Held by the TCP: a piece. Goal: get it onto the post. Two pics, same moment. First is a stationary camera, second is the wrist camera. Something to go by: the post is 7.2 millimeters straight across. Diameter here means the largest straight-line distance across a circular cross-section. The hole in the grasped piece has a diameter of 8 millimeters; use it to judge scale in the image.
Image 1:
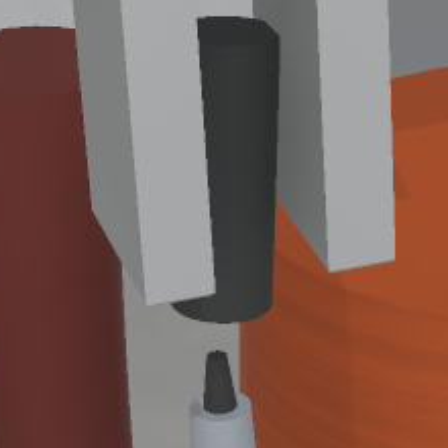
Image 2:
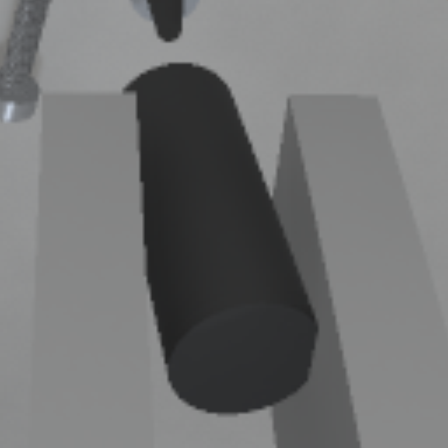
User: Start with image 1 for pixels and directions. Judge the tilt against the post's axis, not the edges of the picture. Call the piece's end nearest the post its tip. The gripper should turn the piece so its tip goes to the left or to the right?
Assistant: So the tip goes to the right.
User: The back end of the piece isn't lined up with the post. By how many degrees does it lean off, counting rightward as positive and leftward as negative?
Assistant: +5°
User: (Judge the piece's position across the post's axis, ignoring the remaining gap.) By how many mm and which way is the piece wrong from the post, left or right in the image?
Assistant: 0.8 mm right
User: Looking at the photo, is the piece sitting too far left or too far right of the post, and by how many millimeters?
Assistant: Too far right, 0.8 mm
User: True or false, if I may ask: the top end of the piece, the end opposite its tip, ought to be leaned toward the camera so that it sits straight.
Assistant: True
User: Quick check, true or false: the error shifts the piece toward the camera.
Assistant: True
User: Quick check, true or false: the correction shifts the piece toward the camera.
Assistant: False
